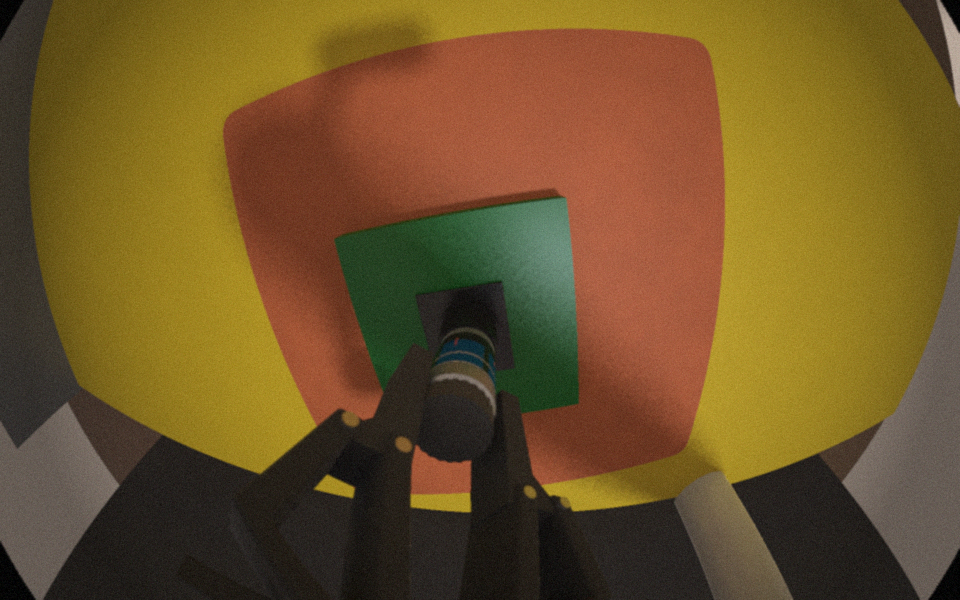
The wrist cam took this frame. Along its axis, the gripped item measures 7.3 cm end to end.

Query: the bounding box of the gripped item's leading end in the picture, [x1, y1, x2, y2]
[442, 330, 491, 375]

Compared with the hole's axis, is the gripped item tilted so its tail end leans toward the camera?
yes

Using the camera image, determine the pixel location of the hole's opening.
(467, 352)

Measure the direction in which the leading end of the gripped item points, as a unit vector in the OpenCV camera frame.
[0.03, -0.18, 0.98]

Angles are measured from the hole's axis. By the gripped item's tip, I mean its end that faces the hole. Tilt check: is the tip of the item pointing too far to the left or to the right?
right

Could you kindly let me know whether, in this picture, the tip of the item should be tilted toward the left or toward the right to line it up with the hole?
The tip should be tilted toward the left.

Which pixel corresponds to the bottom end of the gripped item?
(466, 353)

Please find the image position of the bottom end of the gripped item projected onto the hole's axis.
(466, 358)

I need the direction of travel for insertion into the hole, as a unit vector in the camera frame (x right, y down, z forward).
[0.00, -0.35, 0.94]

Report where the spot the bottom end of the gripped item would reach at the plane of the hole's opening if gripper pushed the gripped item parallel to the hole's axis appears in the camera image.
(467, 346)

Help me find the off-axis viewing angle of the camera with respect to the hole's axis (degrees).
31 degrees

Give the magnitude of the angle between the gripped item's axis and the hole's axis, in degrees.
11 degrees
